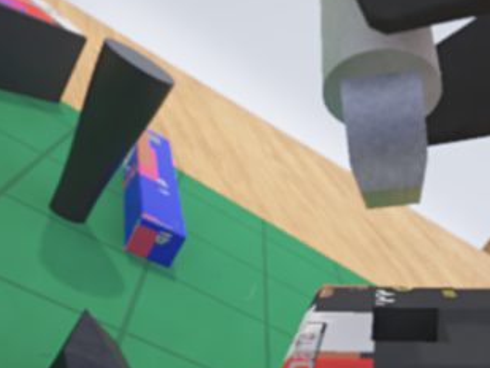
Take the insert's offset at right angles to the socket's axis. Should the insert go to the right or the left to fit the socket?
It should go to the right.
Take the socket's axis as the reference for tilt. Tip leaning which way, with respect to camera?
Toward the camera.
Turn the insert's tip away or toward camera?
away
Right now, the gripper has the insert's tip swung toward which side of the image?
Right
